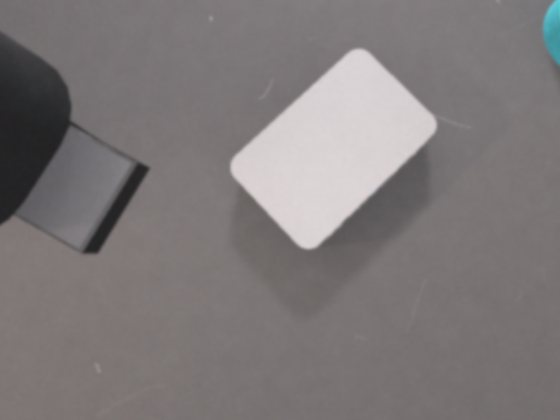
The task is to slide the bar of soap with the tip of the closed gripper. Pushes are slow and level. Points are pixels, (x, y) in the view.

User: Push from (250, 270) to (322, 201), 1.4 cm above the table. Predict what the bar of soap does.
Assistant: It slides, and turns counterclockwise by about 15° (seen from above).
